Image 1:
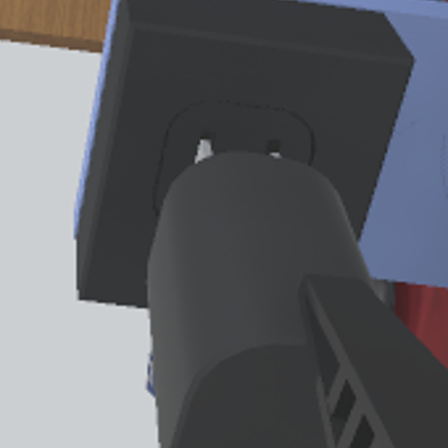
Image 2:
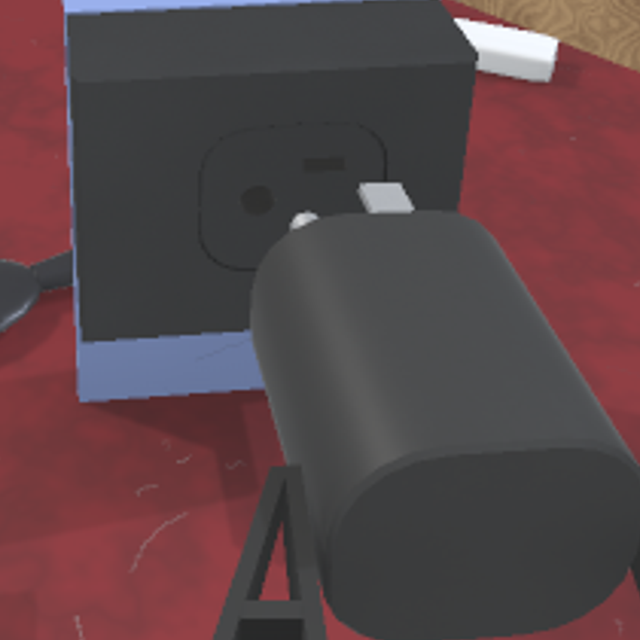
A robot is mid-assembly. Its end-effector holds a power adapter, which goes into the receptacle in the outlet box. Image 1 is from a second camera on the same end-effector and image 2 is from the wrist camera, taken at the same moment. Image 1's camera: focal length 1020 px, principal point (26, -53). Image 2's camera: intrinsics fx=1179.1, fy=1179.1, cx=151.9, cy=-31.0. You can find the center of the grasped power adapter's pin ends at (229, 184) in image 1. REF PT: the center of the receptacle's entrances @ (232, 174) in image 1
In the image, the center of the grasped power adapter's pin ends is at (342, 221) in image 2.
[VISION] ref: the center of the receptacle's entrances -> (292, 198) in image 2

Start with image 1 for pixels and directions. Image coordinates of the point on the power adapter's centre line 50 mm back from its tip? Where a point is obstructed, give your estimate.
(274, 392)
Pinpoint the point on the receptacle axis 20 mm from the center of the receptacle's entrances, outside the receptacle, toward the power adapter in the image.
(250, 239)
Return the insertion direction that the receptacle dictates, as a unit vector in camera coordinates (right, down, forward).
[0.03, -0.37, 0.93]
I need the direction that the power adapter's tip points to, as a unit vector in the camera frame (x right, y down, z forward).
[0.06, -0.35, 0.94]
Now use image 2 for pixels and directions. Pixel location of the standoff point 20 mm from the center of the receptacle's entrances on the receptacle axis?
(320, 277)
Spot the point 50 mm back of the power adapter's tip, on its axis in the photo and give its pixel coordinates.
(453, 472)
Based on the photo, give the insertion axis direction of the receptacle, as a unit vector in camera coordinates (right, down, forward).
[-0.10, -0.42, 0.90]
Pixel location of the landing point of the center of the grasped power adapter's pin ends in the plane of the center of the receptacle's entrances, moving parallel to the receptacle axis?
(324, 178)
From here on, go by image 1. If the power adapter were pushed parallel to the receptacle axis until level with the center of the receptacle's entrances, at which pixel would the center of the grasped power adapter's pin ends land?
(219, 149)
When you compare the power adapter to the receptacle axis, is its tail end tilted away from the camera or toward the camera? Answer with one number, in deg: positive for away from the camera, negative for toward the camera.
-1.5
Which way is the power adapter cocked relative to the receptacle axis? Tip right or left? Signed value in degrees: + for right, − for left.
1.2
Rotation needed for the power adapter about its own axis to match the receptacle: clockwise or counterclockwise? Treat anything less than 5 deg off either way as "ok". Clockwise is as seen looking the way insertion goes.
ok
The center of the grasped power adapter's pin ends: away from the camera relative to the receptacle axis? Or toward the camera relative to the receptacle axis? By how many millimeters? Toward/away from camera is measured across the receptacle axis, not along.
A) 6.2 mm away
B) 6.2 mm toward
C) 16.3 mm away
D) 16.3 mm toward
B
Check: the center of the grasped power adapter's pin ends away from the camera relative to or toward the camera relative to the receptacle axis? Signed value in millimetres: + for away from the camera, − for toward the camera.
-6.2
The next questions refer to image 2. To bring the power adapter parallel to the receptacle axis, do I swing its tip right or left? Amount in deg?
right, 1.4 deg
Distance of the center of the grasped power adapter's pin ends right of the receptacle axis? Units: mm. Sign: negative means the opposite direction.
6.1
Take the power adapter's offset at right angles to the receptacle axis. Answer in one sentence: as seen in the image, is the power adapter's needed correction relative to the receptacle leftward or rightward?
Its needed correction is leftward.
